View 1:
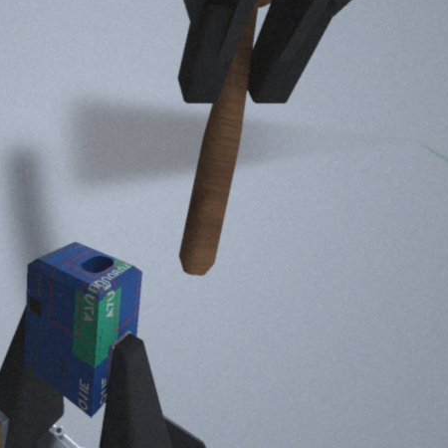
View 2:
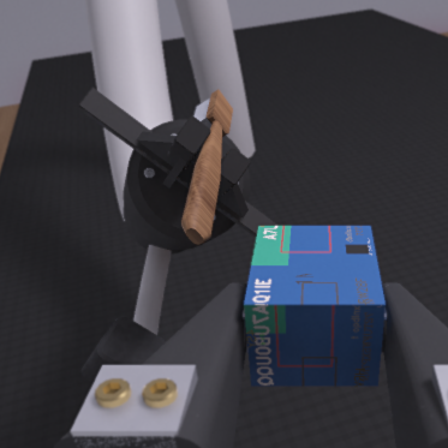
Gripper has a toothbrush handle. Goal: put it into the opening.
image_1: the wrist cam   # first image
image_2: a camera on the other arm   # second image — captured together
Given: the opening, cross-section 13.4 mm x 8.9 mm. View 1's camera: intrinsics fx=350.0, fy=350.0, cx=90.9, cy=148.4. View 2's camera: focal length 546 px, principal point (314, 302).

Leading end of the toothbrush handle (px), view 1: (194, 272)
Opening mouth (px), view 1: (97, 263)
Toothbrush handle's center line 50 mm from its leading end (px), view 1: (229, 101)
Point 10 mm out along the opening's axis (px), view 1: (99, 237)
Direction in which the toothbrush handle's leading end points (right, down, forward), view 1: [-0.18, 0.98, 0.06]
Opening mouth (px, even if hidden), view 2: (301, 253)
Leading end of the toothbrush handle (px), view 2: (194, 236)
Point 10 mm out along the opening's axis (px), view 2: (301, 238)
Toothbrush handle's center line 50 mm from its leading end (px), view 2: (210, 158)
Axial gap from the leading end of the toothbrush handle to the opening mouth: 9.6 mm
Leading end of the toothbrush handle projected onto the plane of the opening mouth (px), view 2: (188, 251)
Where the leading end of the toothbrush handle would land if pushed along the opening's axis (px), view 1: (190, 302)

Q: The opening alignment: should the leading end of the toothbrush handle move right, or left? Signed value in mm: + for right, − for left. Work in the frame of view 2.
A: 33.1

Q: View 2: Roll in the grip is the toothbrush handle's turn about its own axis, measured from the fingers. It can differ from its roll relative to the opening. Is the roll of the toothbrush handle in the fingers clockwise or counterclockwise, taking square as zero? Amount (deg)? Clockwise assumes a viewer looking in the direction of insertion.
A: Counterclockwise, 21°

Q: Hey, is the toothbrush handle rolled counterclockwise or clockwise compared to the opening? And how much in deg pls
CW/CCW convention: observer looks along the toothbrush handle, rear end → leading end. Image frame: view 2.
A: Clockwise, 31°

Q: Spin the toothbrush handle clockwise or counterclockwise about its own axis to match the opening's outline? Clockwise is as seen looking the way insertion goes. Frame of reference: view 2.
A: Counterclockwise

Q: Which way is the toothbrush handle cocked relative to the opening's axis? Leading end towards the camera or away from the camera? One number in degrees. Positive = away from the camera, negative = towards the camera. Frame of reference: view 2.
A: 8

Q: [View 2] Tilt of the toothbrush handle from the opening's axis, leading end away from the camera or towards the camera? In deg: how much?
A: Away, 8°

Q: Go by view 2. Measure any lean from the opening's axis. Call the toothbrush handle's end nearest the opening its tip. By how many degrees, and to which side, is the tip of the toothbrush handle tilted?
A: 4° to the right

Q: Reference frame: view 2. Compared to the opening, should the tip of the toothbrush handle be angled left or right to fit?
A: Left.

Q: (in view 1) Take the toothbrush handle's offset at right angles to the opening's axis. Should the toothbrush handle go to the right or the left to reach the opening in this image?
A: The left

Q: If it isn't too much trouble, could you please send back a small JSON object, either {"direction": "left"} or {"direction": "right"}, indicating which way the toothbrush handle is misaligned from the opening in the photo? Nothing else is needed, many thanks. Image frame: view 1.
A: {"direction": "right"}

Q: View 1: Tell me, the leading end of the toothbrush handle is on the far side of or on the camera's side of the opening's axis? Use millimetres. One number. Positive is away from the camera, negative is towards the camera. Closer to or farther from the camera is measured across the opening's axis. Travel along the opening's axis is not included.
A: -15.4

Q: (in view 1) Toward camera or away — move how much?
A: 15.4 mm away from the camera.
